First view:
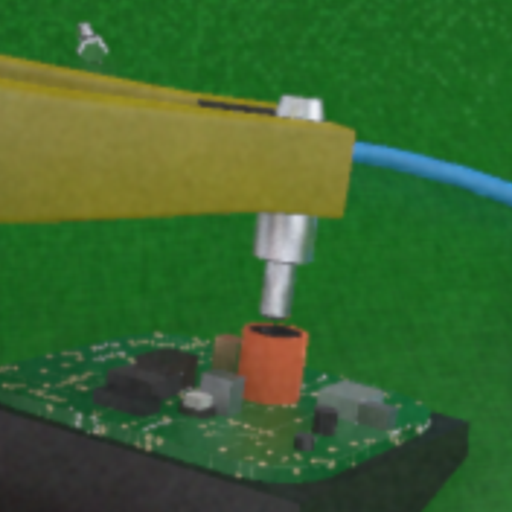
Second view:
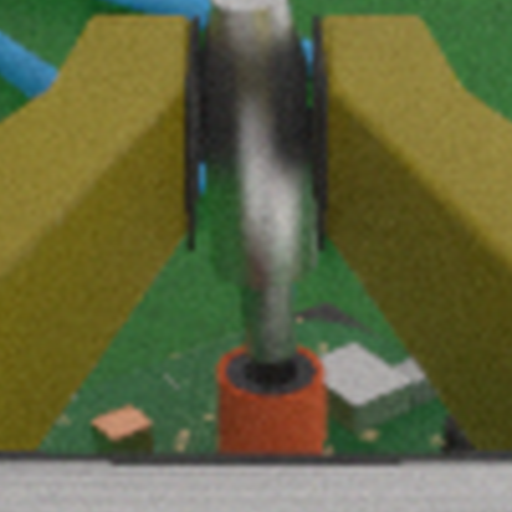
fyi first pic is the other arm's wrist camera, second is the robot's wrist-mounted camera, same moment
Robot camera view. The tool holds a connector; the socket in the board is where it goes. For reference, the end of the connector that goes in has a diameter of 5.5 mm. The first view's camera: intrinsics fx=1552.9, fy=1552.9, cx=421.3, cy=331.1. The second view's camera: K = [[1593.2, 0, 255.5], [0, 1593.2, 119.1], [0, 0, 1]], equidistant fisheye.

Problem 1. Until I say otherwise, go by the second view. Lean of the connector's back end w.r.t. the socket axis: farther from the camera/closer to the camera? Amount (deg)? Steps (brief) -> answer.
Tip at [270, 354]
30 mm back along its center line: [253, 86]
If it were straight, that would be at [271, 87]
The difference has a component of 1.5 px farther from the camera
At about 4.11 px/mm, that's 1.5 / 4.11 = 0.4 mm
Its back end leans asin(0.4 / 30) = 1° that way, so its tip points closer to the camera
Final answer: 1° farther

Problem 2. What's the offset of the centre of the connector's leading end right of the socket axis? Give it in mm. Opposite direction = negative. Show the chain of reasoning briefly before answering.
Tip at [270, 354], socket at [270, 371]
Gap along the axis ≈ 2.4 mm
Pushed straight in, it lands at [270, 374]
Its miss has a component of 0.7 px left
Scale that way ≈ 9.58 px/mm
Offset = 0.7 / 9.58 = 0.1 mm
Final answer: -0.1

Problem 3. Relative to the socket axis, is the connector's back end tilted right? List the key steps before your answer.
Tip at [270, 354]
30 mm back along its center line: [253, 86]
If it were straight, that would be at [271, 87]
The difference has a component of 17.7 px left
At about 10.51 px/mm, that's 17.7 / 10.51 = 1.7 mm
Its back end leans asin(1.7 / 30) = 3° that way, so its tip points right
Final answer: no

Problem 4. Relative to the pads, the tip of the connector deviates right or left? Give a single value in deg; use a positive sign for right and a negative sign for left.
3
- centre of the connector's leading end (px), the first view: [274, 318]
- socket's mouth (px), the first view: [275, 331]
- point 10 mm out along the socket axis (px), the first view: [283, 276]
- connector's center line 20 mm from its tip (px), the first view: [288, 206]
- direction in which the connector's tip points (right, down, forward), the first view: [-0.14, 0.98, 0.16]
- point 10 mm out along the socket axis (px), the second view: [271, 288]
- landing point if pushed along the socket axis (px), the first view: [272, 330]
